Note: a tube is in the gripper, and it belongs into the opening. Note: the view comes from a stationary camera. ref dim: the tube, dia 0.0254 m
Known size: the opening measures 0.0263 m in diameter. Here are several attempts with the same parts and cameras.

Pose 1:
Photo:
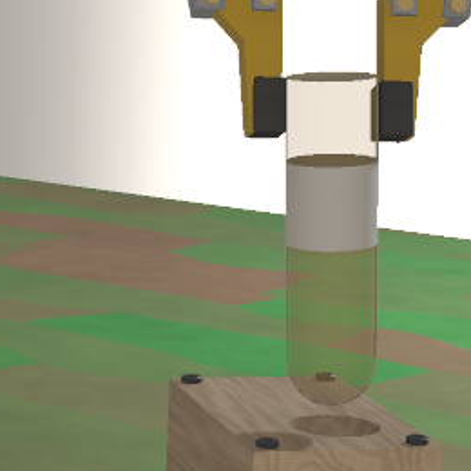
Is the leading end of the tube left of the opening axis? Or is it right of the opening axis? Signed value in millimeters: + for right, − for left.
-1.2
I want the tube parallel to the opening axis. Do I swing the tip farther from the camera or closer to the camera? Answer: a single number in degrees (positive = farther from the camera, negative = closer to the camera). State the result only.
-2

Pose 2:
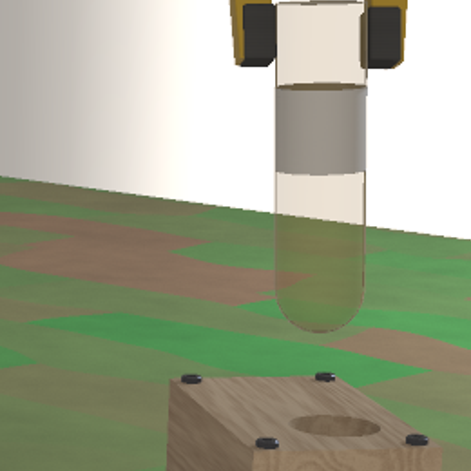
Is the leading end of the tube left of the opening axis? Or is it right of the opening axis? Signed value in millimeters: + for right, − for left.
-5.7

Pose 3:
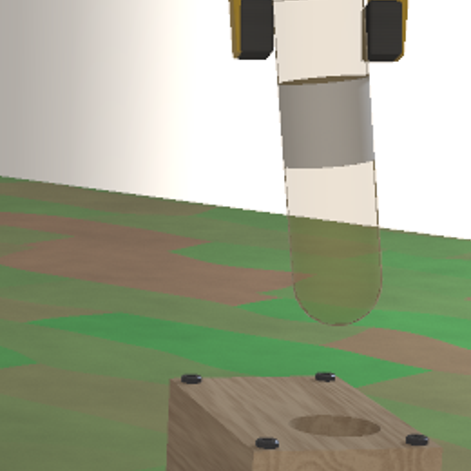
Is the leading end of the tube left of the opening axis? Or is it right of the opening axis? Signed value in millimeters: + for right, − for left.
0.1
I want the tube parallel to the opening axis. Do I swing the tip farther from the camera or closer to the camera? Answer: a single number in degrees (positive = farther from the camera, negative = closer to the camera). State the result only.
1

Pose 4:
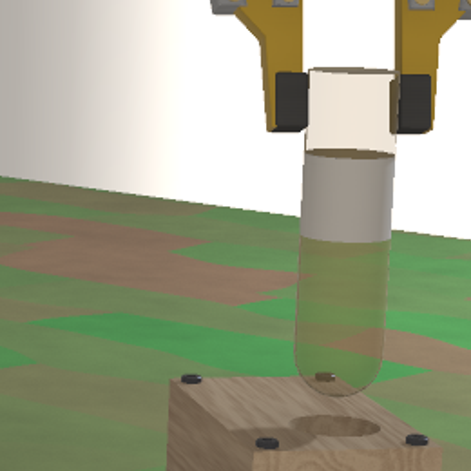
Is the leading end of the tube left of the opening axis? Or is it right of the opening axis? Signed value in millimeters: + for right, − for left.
0.0
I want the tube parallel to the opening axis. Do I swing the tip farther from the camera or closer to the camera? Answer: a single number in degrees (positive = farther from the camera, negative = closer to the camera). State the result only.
0

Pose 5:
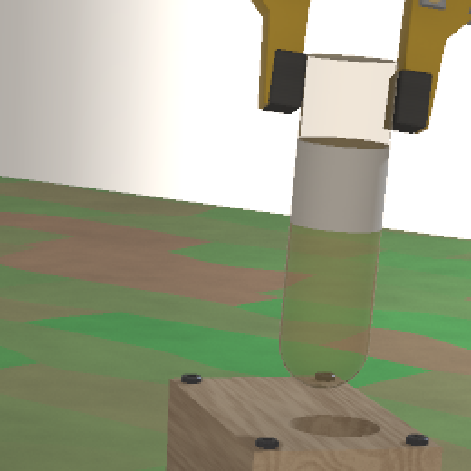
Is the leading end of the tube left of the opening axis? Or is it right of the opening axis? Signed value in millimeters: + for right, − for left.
-4.8
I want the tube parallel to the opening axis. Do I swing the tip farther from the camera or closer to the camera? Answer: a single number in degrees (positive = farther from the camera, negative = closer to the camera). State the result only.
0

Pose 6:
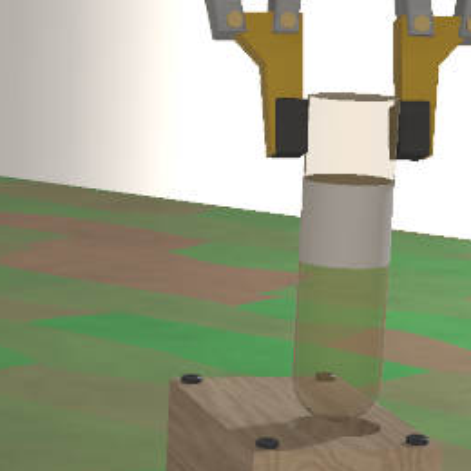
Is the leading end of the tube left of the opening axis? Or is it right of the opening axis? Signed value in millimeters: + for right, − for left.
-0.1
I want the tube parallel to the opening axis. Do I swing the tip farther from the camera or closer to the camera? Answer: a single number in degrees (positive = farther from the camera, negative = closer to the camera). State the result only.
0

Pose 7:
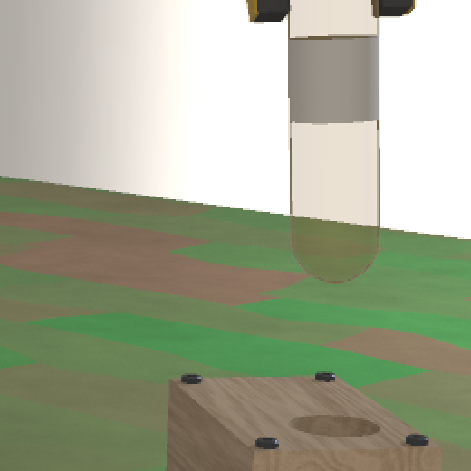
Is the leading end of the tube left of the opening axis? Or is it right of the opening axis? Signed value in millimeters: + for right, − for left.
-1.8
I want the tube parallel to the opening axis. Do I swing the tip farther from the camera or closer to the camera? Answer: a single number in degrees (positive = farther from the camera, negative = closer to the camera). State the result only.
1

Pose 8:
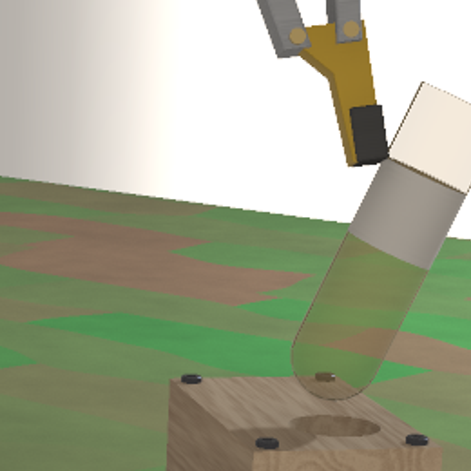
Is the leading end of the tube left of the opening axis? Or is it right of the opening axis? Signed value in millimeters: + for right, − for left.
-5.8
